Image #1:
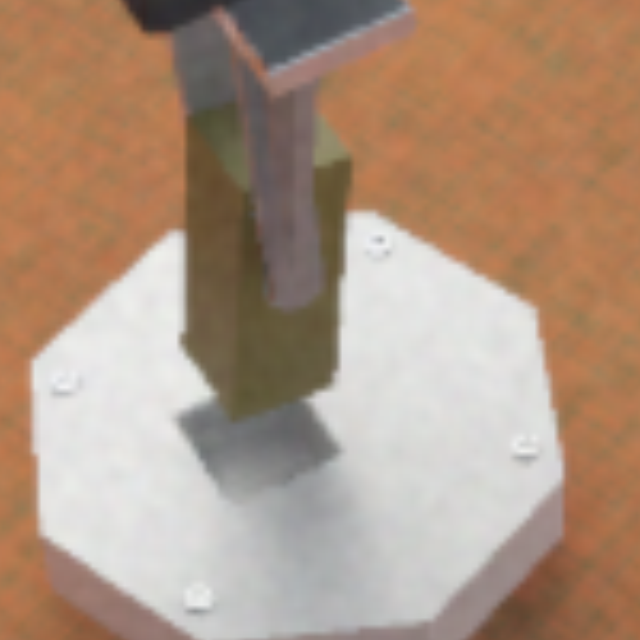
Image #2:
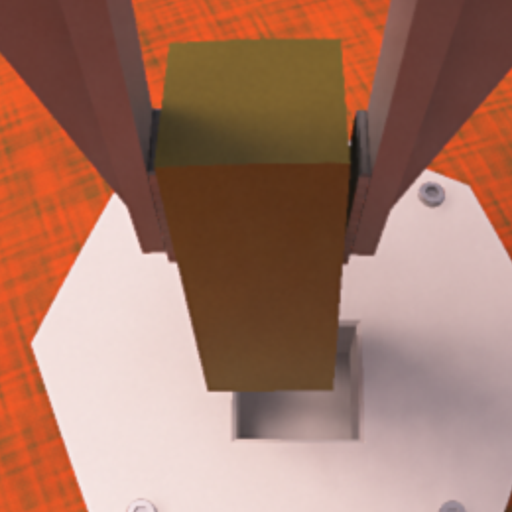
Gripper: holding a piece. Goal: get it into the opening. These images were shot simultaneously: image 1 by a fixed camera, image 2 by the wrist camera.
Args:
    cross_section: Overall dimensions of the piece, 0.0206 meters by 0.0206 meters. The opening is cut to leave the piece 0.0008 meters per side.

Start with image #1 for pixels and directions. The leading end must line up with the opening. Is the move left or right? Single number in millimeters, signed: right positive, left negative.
-1.4

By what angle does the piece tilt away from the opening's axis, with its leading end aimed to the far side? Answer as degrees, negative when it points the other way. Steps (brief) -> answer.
If it were straight, the piece would be seen about 39° from end-on
It's seen about 44° from end-on
Its upper end leans 44 - 39 = 5° to the far side, so its leading end points to the near side
Final answer: -5

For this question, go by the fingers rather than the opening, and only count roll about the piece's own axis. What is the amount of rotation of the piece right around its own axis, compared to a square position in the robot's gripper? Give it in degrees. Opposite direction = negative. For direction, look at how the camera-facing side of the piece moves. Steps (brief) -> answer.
Across its leading end, its midline runs from (206, 384) to (309, 348)
Square in the fingers, that would run from (206, 385) to (309, 348)
So it's rolled about 0°
Final answer: 0

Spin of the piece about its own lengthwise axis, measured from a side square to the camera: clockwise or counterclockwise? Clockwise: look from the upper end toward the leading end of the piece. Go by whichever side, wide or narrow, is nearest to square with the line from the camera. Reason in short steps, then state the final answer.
Across its leading end, its midline runs from (206, 384) to (309, 348)
Square to the camera, that would run from (200, 363) to (315, 369)
So it's rolled about 29° counterclockwise
Final answer: Counterclockwise

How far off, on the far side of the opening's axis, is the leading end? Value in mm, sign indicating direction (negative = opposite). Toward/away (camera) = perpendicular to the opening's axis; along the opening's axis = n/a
6.0

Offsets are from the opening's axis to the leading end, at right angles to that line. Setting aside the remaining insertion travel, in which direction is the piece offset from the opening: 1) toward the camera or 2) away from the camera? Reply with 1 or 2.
2

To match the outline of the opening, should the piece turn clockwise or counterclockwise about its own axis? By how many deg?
0°

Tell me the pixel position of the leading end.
(258, 366)

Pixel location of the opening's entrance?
(257, 434)

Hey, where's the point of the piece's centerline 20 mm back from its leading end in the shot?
(262, 286)

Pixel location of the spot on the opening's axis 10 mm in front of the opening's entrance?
(253, 400)

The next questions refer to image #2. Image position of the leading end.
(270, 336)

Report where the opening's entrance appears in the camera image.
(297, 379)

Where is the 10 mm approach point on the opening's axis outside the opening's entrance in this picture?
(299, 360)

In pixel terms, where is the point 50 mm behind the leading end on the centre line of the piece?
(255, 131)

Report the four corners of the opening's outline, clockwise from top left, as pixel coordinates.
(237, 322), (357, 324), (360, 439), (235, 438)

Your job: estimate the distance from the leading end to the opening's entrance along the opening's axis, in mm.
11.8 mm

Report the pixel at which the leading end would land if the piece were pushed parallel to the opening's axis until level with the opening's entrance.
(270, 360)

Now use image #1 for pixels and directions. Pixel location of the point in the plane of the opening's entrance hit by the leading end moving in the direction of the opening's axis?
(261, 407)

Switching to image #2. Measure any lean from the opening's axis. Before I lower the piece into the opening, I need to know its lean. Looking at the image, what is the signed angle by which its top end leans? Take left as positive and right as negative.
3°

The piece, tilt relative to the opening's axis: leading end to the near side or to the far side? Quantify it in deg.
Near side, 7°

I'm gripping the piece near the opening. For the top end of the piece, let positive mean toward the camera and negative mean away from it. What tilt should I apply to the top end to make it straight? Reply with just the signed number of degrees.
7
